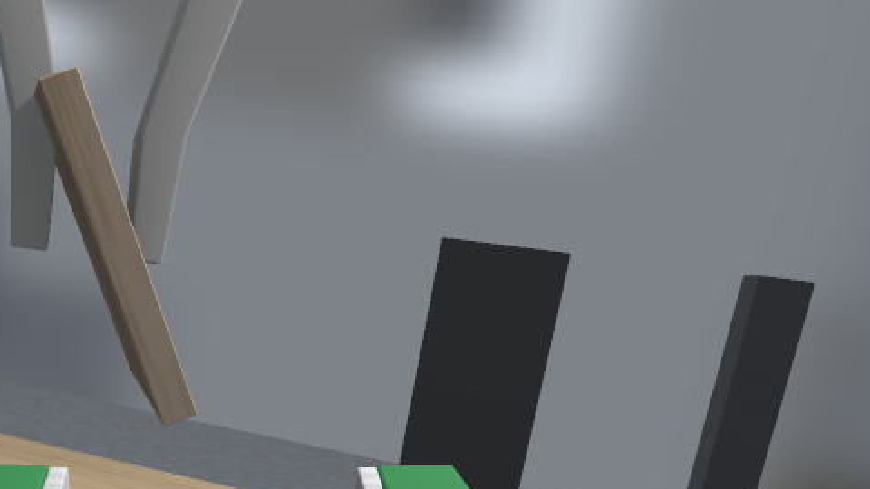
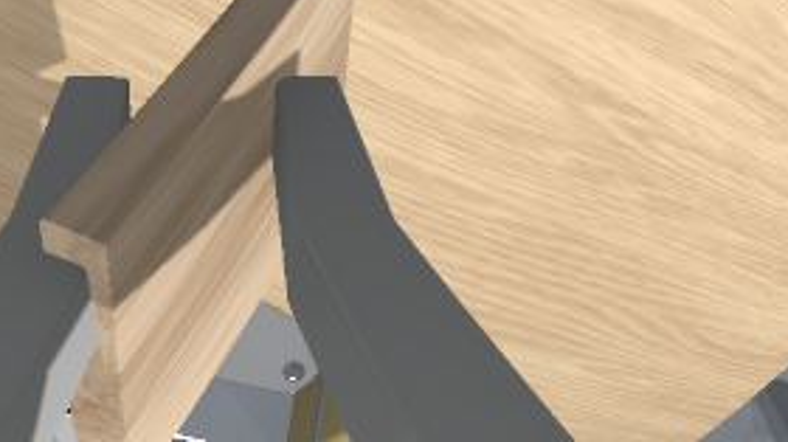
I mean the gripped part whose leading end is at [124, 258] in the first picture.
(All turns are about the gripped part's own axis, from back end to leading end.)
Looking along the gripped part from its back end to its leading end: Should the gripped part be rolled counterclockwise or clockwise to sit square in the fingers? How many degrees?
26.6° counterclockwise
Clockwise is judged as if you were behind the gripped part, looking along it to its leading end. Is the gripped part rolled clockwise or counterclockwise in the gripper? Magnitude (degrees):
26.6° clockwise
